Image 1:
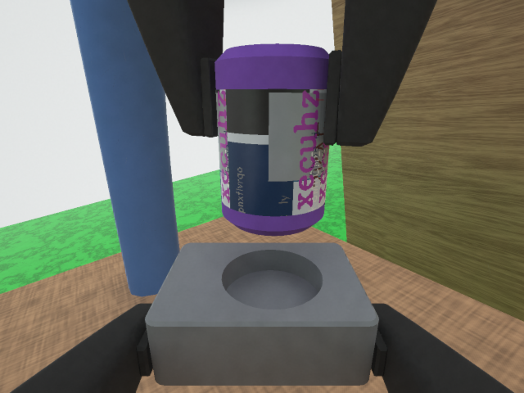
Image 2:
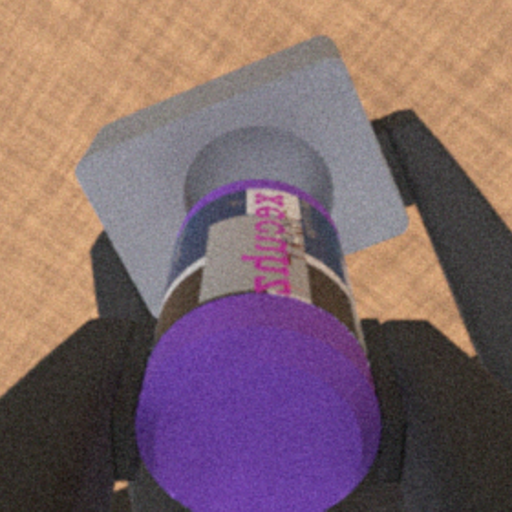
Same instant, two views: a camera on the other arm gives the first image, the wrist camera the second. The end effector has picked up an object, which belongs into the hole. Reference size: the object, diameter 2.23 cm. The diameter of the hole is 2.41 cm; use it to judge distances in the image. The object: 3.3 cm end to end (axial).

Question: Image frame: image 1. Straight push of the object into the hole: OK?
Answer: Yes. It's lined up and straight, so guide it straight in.
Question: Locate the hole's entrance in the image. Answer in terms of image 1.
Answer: (271, 274)
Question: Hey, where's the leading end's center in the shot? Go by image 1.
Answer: (272, 217)
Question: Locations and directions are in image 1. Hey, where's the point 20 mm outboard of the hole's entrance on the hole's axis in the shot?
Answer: (272, 196)
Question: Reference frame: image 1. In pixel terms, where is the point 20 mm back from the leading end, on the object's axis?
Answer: (273, 125)
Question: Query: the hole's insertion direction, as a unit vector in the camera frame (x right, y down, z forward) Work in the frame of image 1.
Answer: [0.00, 0.94, 0.33]
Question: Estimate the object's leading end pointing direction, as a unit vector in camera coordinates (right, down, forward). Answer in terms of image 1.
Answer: [0.00, 0.94, 0.33]
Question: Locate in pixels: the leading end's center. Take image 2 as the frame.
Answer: (258, 246)
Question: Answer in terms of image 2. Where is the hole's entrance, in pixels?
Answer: (258, 196)
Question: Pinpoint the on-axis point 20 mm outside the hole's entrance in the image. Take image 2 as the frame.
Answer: (258, 267)
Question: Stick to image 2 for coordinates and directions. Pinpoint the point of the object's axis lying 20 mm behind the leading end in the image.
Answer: (258, 345)
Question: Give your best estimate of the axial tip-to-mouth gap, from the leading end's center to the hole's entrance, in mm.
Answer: 15.1
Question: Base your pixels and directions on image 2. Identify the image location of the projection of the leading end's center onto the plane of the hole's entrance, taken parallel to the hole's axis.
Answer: (258, 196)
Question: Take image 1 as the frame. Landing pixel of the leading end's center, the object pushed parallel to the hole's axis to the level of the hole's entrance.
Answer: (271, 274)
